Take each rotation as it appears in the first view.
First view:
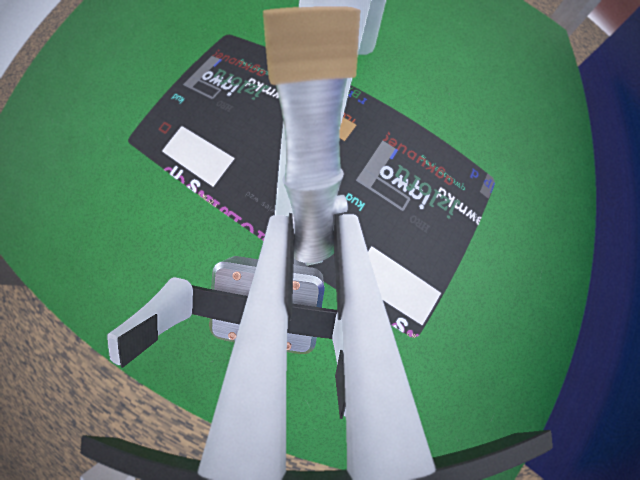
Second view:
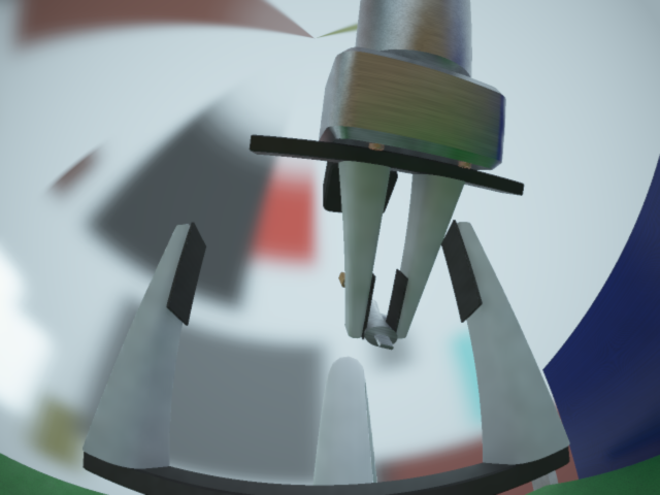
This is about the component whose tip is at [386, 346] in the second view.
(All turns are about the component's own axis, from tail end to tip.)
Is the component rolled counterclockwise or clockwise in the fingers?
Counterclockwise
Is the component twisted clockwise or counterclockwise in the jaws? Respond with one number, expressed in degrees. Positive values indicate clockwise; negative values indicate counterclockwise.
-13.9
